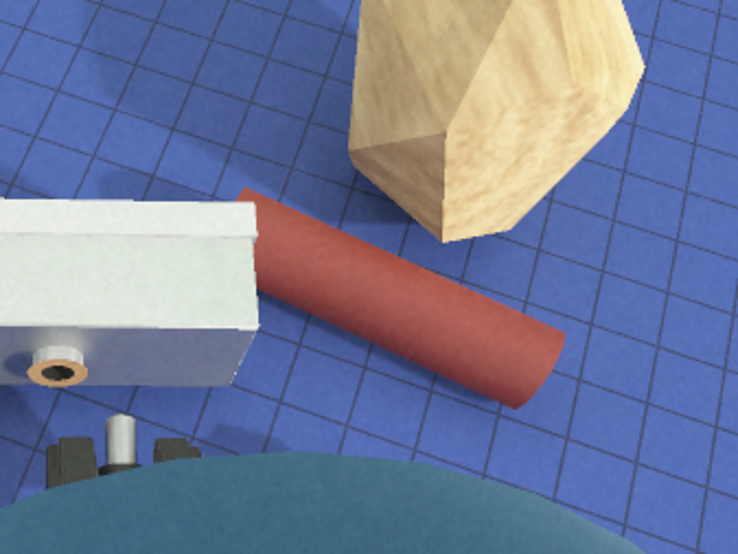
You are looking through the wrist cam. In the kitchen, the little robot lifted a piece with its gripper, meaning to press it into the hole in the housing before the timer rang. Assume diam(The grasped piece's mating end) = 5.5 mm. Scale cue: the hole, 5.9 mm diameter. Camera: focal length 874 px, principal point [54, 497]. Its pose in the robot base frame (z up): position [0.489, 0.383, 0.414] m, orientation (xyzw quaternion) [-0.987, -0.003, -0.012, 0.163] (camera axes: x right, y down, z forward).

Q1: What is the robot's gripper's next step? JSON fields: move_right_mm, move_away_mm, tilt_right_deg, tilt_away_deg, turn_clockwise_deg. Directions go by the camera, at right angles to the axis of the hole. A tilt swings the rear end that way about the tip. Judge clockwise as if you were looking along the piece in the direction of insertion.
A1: {"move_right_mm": -10.9, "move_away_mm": -3.1, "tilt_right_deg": 0, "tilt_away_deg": 5, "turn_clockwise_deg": 0}

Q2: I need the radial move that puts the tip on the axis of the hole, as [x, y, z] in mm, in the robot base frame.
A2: [-11.1, 0.0, 2.4]

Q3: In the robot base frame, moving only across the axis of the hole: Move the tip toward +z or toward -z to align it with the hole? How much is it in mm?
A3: 2.4 mm +z

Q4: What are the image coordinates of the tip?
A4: [120, 418]

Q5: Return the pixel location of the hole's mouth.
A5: [57, 373]

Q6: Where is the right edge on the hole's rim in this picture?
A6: [74, 372]

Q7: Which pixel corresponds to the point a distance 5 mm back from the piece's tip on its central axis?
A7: [121, 444]

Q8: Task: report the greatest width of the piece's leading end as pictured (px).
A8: 22

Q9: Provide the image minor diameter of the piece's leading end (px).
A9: 11

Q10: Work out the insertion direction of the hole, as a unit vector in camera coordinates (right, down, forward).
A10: [0.00, -0.95, 0.32]

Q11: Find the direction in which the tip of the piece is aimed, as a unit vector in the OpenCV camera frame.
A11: [0.01, -0.92, 0.40]

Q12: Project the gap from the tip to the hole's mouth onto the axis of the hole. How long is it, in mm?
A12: 7.5 mm

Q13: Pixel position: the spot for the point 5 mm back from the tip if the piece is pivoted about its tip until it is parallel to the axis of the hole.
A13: [121, 445]

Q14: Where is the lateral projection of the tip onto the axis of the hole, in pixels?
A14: [57, 412]

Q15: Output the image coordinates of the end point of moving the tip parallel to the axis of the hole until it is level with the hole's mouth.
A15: [119, 379]
